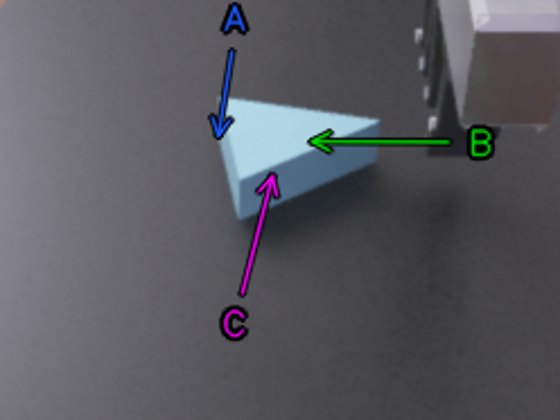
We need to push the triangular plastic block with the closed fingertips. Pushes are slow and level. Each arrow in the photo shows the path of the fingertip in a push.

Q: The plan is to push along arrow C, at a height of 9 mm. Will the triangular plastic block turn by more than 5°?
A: Yes
